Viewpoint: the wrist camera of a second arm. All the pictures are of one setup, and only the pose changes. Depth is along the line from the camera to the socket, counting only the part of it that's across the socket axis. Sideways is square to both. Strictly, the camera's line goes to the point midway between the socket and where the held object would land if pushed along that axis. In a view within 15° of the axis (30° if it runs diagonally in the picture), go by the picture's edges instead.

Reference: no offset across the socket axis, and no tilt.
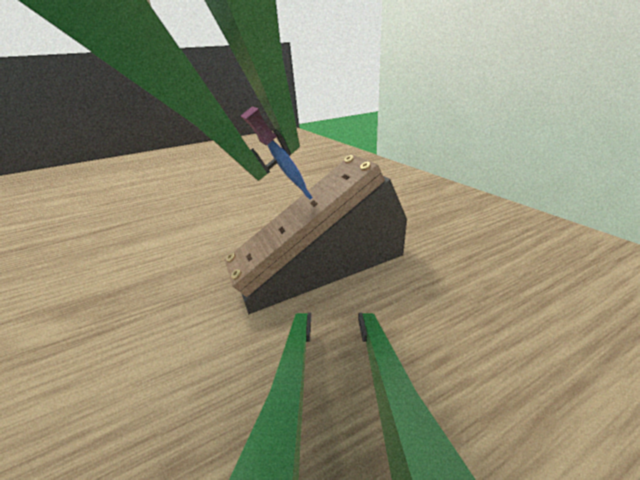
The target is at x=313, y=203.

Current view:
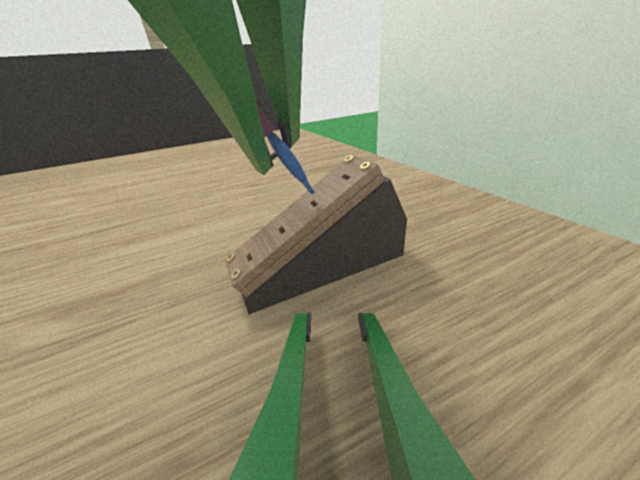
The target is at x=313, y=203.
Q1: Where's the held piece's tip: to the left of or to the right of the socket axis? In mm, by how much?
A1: right, 3.0 mm
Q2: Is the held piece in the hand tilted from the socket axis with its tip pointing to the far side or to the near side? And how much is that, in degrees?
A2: near side, 4°
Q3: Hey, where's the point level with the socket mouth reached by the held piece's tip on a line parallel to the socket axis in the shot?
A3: x=318, y=201

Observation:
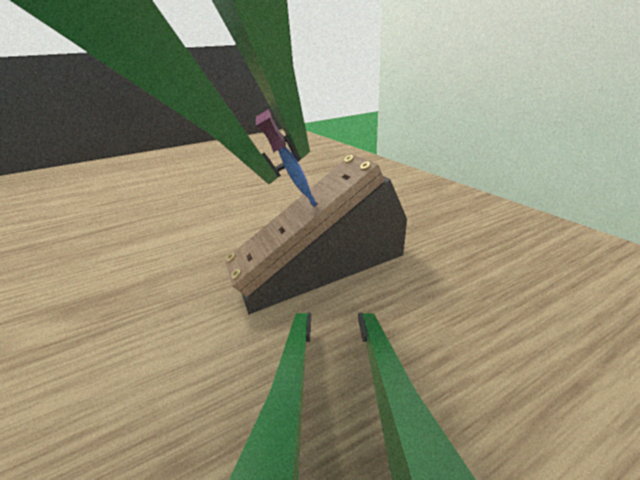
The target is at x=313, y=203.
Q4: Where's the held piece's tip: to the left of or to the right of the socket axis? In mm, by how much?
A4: right, 0.2 mm
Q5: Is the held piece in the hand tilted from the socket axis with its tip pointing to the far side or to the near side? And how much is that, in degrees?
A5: far side, 2°
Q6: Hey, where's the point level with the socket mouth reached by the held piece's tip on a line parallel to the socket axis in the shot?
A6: x=315, y=204

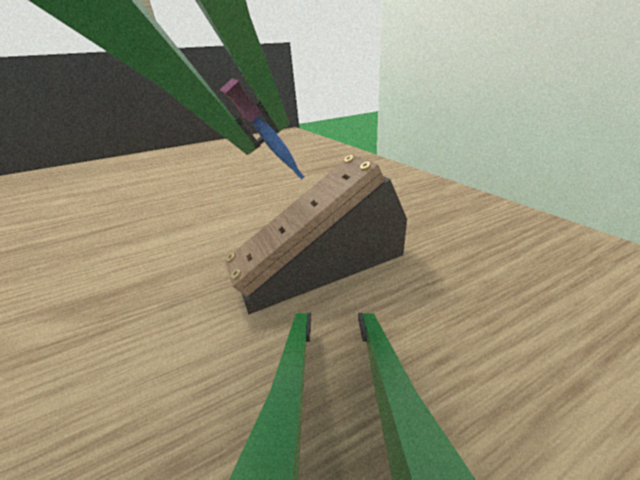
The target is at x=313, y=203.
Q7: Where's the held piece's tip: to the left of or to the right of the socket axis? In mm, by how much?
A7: right, 3.0 mm
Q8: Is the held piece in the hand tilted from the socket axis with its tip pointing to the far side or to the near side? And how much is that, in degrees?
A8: far side, 5°
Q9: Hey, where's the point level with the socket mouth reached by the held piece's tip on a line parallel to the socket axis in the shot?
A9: x=317, y=200

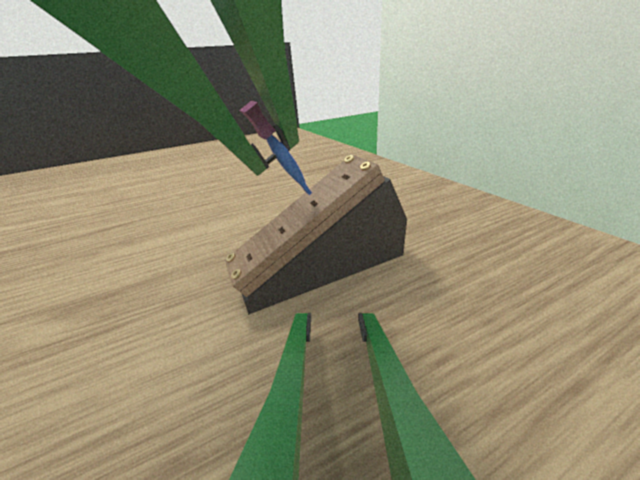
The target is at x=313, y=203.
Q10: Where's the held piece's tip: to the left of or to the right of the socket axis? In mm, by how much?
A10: right, 1.3 mm
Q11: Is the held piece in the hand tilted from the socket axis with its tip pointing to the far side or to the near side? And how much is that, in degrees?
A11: 0°
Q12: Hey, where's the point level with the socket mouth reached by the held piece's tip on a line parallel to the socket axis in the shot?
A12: x=314, y=201

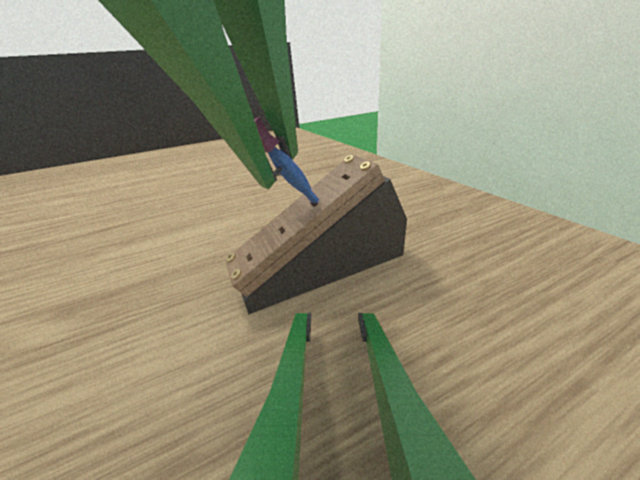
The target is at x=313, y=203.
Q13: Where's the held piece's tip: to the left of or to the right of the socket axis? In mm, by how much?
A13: right, 1.6 mm
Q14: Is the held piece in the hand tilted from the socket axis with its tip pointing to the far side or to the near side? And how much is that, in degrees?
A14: near side, 4°
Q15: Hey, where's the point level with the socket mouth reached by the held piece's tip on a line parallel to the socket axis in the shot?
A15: x=315, y=201

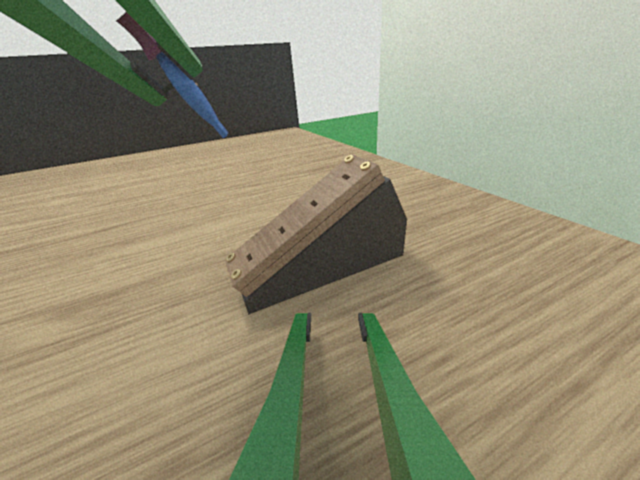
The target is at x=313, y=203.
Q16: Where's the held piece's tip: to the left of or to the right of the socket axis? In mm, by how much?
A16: left, 16.9 mm
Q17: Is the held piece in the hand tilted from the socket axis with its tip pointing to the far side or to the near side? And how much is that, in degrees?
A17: 0°
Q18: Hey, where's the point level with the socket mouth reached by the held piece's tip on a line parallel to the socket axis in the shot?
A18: x=285, y=208
